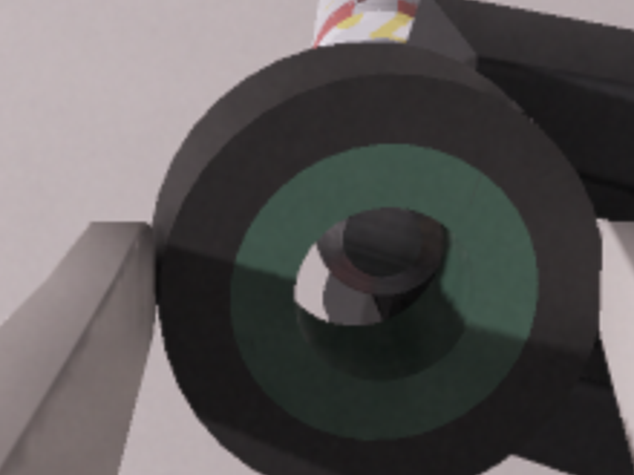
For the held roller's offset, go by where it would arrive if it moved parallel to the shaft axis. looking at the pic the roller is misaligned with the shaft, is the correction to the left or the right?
to the right
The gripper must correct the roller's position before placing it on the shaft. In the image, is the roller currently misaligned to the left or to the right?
To the left
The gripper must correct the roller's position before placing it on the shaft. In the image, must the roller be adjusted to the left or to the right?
To the right
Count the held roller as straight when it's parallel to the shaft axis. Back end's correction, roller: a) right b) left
b
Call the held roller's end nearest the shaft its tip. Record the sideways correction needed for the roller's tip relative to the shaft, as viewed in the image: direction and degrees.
Right, 9°
